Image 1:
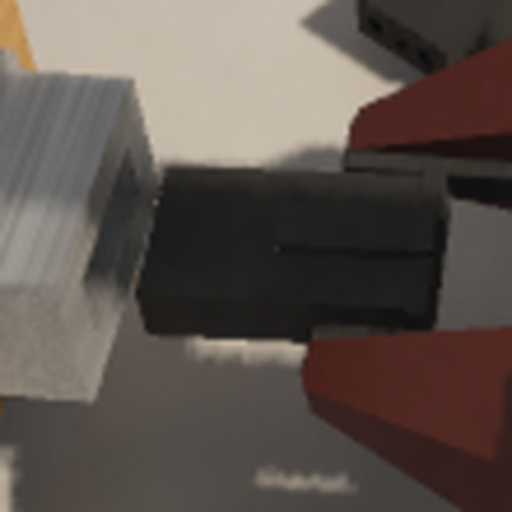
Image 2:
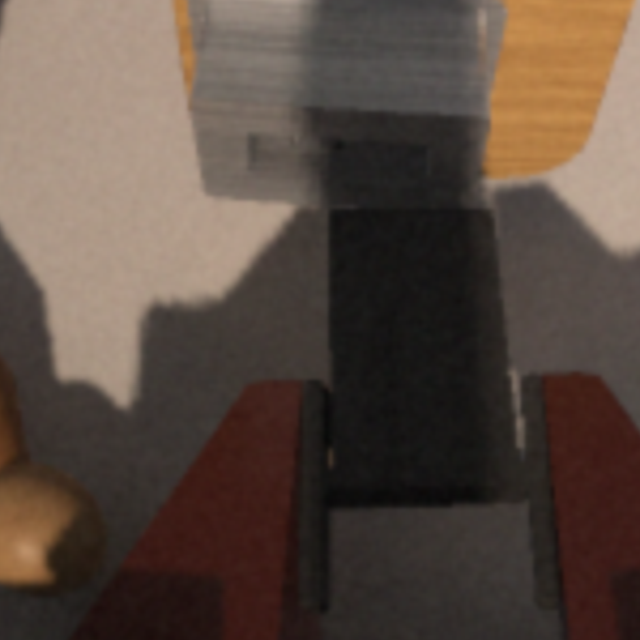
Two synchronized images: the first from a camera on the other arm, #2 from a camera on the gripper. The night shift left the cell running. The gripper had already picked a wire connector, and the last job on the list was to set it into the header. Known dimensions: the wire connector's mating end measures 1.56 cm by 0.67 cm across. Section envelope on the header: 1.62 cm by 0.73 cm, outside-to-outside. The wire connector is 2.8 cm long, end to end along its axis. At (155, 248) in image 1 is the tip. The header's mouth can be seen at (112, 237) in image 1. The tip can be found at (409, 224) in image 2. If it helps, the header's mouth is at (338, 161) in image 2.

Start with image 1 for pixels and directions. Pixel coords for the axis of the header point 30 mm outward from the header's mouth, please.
(434, 262)
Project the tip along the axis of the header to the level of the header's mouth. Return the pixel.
(149, 248)
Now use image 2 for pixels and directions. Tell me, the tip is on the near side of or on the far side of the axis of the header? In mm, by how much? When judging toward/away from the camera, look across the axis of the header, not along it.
far side, 10 mm
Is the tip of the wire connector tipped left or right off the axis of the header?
left
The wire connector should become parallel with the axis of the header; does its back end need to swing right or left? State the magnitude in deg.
left, 2 degrees
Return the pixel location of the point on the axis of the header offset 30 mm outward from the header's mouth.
(329, 483)
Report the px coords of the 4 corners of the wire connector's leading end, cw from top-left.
(328, 208), (492, 207), (486, 239), (330, 240)
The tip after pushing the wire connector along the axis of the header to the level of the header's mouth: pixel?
(409, 219)
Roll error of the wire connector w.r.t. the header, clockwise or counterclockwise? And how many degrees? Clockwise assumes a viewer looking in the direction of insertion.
counterclockwise, 2 degrees
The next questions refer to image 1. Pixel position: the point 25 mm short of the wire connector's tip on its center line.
(410, 260)
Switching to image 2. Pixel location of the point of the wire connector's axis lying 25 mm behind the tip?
(425, 469)
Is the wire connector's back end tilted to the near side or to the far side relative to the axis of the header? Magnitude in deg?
0 degrees
